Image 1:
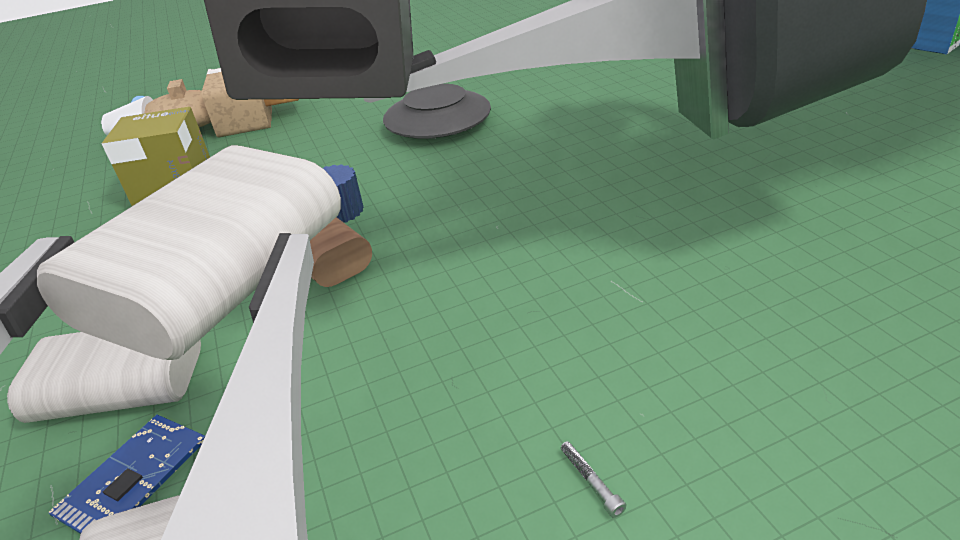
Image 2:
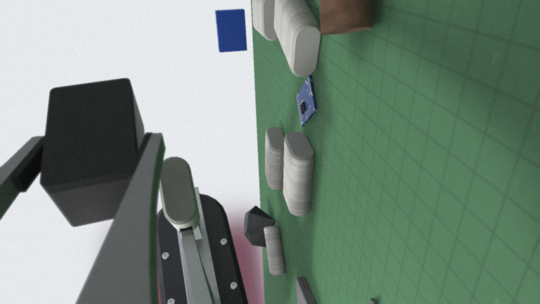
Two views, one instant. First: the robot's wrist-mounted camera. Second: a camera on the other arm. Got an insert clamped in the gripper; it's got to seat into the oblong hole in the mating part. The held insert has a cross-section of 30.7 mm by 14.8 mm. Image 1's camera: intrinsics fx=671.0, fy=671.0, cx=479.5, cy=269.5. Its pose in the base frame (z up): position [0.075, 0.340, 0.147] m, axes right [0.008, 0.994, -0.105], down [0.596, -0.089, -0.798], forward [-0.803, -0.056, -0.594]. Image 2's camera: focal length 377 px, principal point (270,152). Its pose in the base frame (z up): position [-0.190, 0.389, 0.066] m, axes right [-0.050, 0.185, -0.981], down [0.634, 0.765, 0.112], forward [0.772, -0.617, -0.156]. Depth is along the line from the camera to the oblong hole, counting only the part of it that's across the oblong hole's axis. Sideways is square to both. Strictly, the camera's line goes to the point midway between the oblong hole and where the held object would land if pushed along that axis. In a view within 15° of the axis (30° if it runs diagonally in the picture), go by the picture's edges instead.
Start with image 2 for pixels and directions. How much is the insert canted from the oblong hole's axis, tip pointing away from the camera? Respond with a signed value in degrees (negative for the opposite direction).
-23
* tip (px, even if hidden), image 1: (281,181)
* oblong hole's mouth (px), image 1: (308,43)
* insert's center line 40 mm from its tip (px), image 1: (136,290)
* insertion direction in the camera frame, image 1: [-0.01, -0.60, 0.80]
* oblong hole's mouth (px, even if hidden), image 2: (111,170)
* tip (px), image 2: (177,189)
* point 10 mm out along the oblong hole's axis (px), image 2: (118,185)
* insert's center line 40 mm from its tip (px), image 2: (183,202)
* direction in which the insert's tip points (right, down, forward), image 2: [0.15, -0.28, -0.95]
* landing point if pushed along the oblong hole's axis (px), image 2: (167,151)
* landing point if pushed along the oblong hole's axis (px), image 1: (306,129)
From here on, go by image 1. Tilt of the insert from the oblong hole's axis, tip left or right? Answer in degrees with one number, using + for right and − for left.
19
